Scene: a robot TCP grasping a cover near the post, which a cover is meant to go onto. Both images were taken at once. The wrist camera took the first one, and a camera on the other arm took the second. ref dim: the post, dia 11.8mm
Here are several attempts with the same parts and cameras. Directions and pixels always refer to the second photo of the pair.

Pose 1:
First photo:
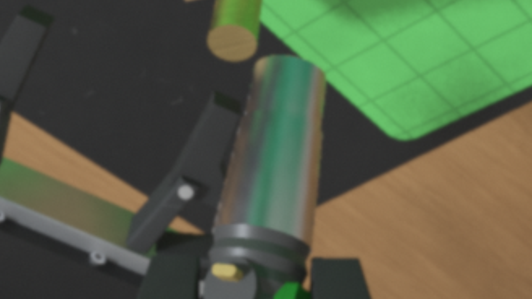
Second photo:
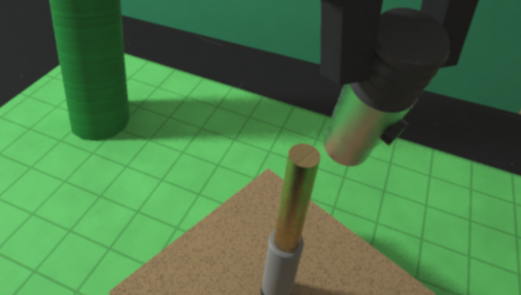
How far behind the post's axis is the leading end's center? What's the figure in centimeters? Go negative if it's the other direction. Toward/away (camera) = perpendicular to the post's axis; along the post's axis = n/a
0.6
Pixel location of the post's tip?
[304, 155]

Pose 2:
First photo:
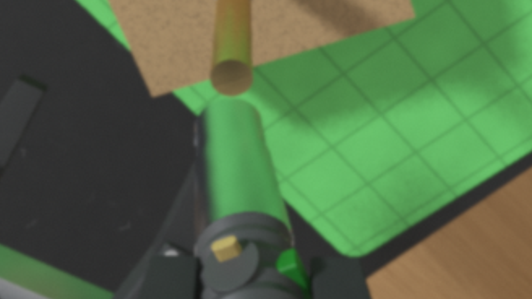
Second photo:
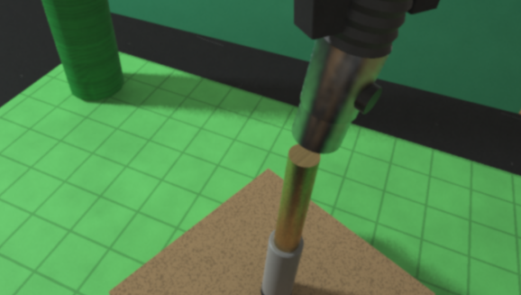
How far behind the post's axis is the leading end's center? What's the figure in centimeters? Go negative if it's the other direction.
-0.4
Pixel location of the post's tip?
[304, 155]

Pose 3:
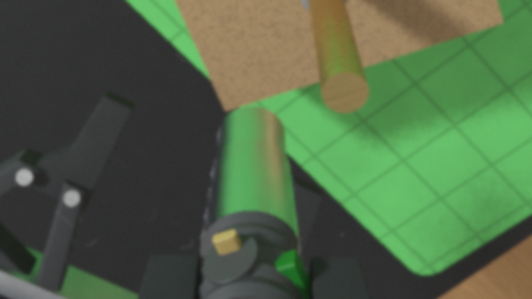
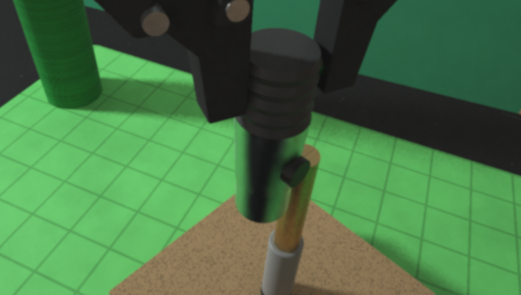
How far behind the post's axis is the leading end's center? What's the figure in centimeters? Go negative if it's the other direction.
-2.4
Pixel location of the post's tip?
[304, 155]

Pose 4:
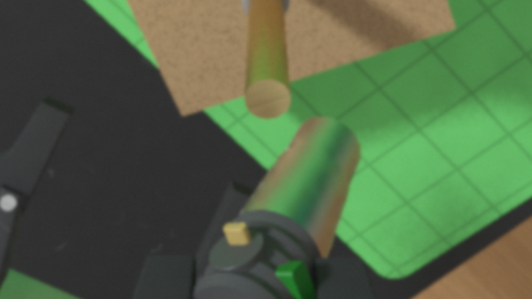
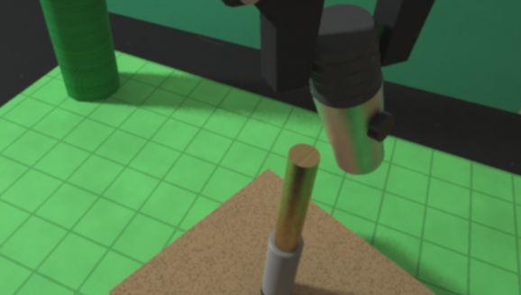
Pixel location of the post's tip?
[304, 155]

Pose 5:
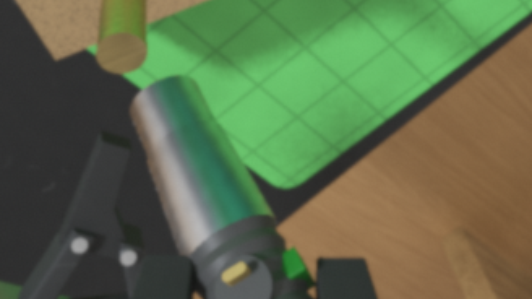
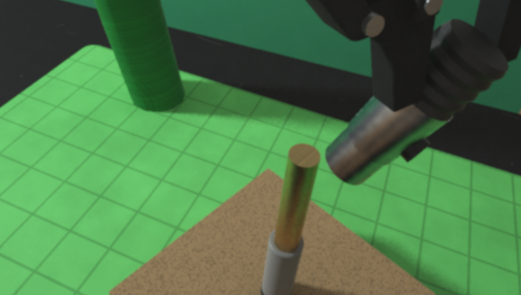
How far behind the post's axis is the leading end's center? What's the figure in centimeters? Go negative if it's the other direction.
-0.2
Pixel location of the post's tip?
[304, 155]

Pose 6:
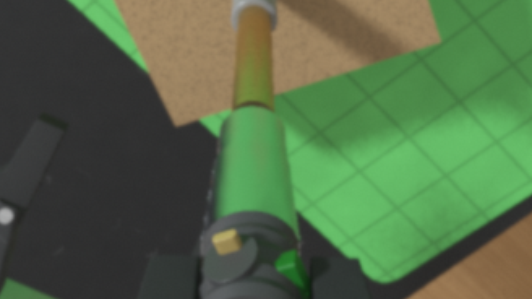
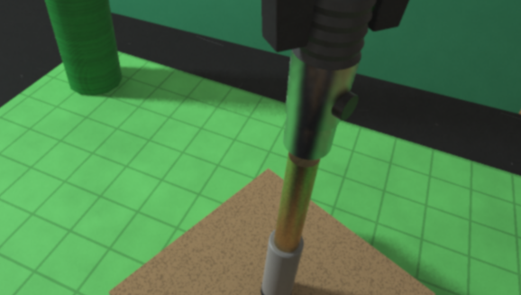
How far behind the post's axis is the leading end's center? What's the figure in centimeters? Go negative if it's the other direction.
0.0
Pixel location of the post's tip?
[304, 155]
